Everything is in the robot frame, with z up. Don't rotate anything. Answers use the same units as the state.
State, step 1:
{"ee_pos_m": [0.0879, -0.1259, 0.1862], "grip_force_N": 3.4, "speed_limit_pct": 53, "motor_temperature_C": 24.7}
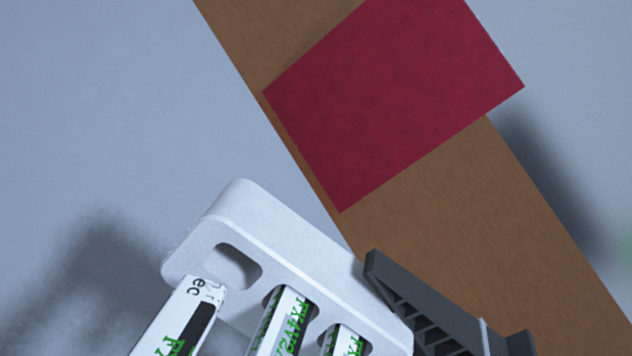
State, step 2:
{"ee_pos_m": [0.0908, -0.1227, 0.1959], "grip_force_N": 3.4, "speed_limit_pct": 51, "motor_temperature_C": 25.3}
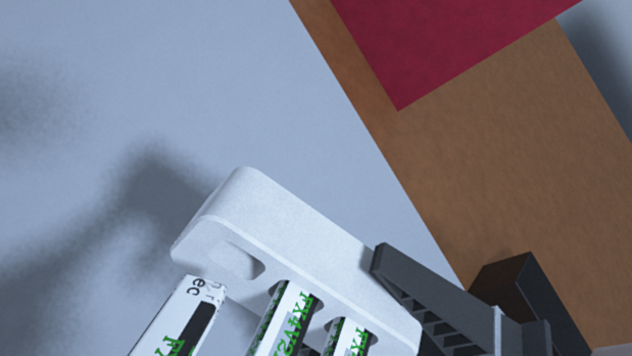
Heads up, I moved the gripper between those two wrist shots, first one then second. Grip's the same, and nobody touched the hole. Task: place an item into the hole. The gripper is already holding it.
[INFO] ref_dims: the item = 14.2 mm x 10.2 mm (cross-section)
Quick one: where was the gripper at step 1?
[0.0879, -0.1259, 0.1862]

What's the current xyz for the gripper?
[0.0908, -0.1227, 0.1959]

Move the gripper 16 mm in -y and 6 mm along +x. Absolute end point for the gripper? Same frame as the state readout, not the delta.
[0.0968, -0.1387, 0.1959]
